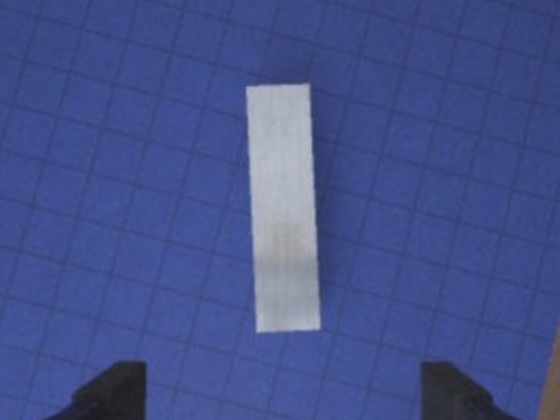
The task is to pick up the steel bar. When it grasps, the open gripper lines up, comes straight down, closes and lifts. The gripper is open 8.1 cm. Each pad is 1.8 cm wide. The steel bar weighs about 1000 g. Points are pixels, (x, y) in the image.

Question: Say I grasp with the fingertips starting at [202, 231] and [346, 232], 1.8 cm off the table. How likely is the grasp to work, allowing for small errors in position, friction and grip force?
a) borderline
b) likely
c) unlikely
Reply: b
